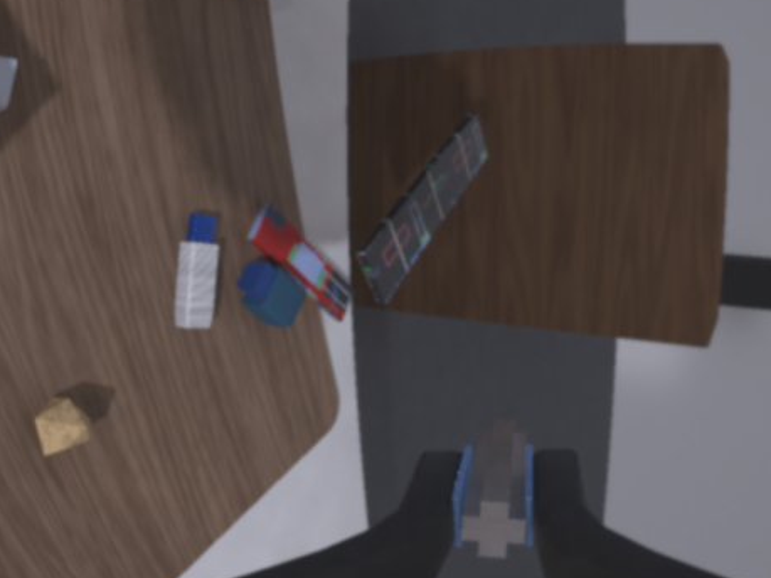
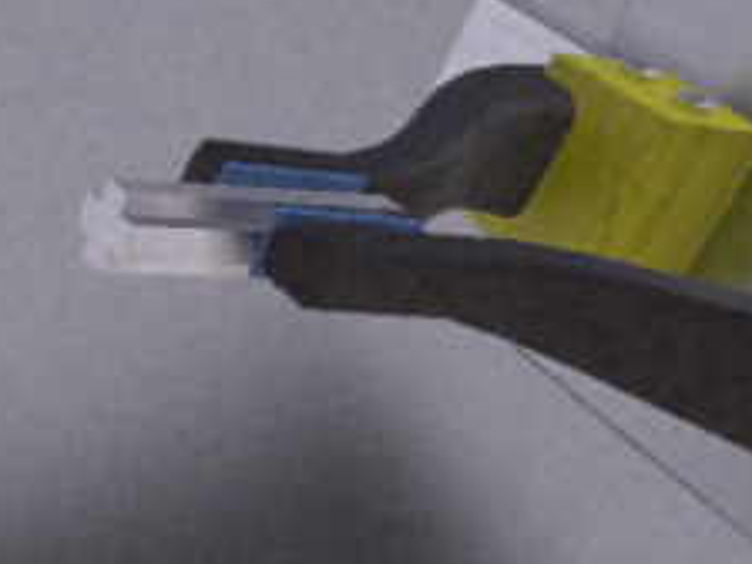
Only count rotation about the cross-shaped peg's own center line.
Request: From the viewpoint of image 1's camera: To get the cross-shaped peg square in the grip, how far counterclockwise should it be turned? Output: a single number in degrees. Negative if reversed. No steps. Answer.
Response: 5
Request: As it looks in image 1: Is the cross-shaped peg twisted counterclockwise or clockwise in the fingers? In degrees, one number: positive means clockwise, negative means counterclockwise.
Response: 5
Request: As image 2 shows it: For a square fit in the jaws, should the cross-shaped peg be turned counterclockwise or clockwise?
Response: clockwise
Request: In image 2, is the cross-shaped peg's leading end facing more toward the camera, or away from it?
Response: toward
